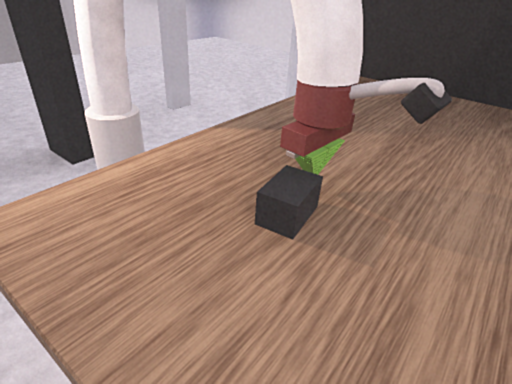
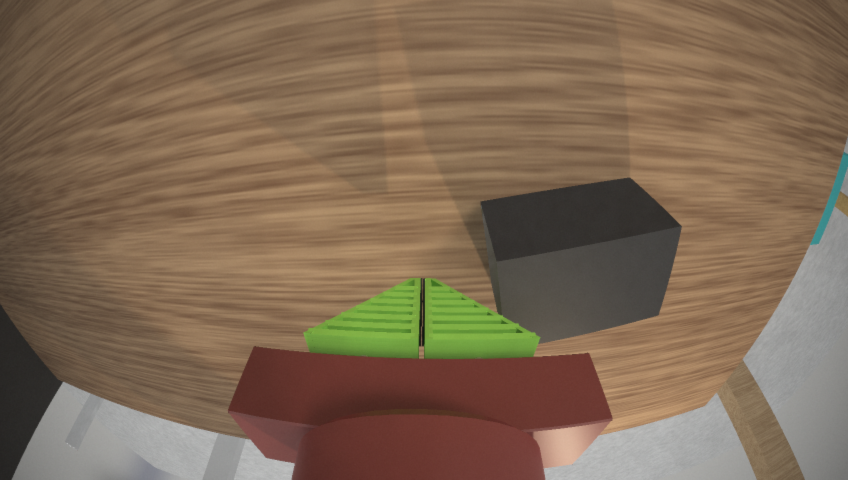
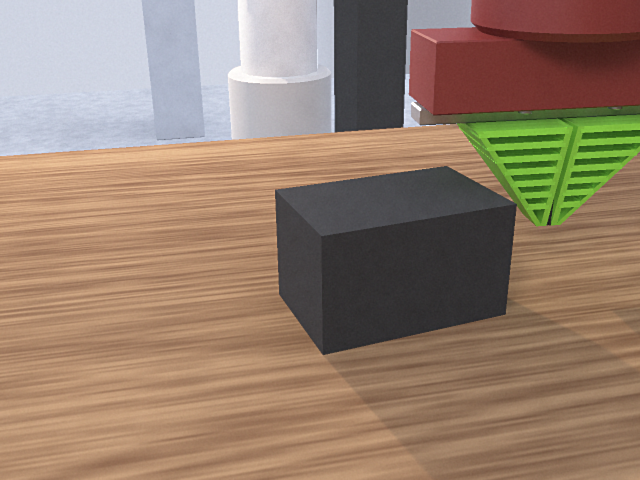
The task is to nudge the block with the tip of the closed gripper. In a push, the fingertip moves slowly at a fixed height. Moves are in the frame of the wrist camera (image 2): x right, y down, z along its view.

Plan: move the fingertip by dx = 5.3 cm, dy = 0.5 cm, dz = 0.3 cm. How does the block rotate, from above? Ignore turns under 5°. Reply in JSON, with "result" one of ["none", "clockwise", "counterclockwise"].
{"result": "counterclockwise"}
